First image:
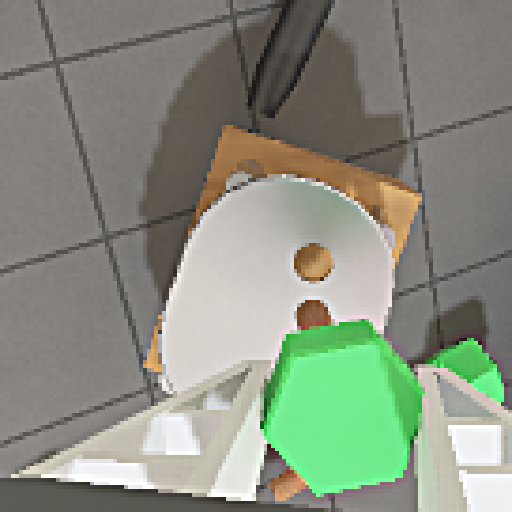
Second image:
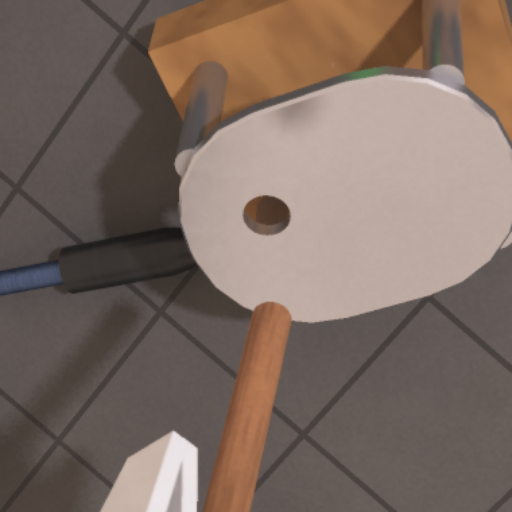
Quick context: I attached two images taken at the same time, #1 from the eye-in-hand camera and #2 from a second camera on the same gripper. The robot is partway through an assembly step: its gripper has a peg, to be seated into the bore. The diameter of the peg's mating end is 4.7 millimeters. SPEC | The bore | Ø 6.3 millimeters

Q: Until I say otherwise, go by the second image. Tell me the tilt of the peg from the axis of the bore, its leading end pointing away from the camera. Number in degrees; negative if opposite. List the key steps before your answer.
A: Leading end at (272, 315)
30 mm back along its center line: (230, 492)
If it were straight, that would be at (252, 500)
The difference has a component of 4.4 px closer to the camera
At about 6.54 px/mm, that's 4.4 / 6.54 = 0.7 mm
Its tail end leans asin(0.7 / 30) = 1° that way, so its leading end points farther from the camera
Answer: 1

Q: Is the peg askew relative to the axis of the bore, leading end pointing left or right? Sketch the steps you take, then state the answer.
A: Leading end at (272, 315)
30 mm back along its center line: (230, 492)
If it were straight, that would be at (252, 500)
The difference has a component of 22.2 px left
At about 9.64 px/mm, that's 22.2 / 9.64 = 2.3 mm
Its tail end leans asin(2.3 / 30) = 4° that way, so its leading end points right
Answer: Right

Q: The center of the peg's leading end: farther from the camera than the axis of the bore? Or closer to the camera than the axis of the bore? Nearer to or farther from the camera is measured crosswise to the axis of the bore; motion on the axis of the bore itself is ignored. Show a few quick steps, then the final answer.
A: Leading end at (272, 315), bore at (266, 215)
Gap along the axis ≈ 23.0 mm
Pushed straight in, it lands at (284, 203)
Its miss has a component of 14.0 px closer to the camera
Scale that way ≈ 6.36 px/mm
Offset = 14.0 / 6.36 = 2.2 mm
Answer: Closer
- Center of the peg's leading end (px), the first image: (312, 314)
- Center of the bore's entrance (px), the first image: (313, 262)
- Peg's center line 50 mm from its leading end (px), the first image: (346, 414)
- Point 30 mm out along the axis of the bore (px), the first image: (312, 304)
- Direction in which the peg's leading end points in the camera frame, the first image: [-0.13, -0.22, 0.97]
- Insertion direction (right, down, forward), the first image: [-0.06, -0.26, 0.96]
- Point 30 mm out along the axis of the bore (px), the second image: (248, 366)
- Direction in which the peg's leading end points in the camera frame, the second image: [0.18, -0.70, 0.69]
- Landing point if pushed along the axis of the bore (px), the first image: (312, 281)

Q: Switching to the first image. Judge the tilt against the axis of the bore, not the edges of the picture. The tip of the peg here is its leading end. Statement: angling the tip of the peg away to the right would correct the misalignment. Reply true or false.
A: true

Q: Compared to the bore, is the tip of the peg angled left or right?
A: Left.
